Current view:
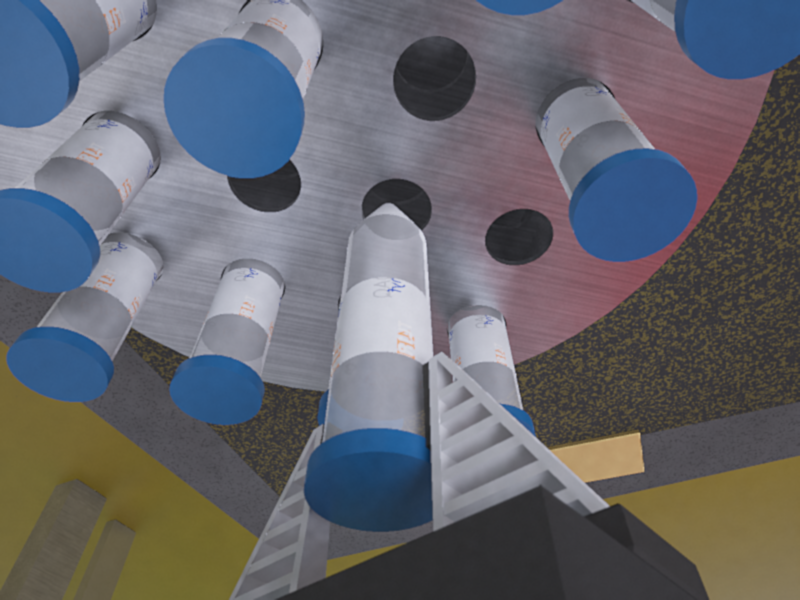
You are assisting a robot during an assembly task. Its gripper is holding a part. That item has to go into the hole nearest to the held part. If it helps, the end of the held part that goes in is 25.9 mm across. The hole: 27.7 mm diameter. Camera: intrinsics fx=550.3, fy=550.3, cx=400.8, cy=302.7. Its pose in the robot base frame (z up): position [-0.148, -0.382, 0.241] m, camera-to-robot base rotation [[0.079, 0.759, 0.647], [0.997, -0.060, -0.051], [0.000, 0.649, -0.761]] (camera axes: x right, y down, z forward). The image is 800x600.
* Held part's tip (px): (388, 211)
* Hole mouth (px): (396, 210)
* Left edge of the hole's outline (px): (361, 209)
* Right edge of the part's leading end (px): (397, 211)
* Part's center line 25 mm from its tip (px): (387, 250)
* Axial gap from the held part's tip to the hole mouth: 12.3 mm
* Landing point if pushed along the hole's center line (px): (388, 194)
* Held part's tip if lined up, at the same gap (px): (396, 227)
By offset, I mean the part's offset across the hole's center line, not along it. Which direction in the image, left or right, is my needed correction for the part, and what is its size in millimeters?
Right, 3.1 mm
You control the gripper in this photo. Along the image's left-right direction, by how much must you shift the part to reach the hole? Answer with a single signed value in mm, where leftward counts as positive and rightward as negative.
-3.1 mm
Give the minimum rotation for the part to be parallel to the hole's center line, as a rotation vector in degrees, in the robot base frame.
[0, 0, 0]
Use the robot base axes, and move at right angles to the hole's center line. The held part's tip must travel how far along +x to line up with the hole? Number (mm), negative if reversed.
7.3
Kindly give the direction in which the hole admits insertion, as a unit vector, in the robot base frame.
[0.00, 0.00, -1.00]
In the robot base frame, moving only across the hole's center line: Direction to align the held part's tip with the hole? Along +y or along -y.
+y
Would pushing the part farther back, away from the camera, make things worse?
No
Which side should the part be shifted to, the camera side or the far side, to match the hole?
The far side, 7.0 mm.
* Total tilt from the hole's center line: 0 degrees
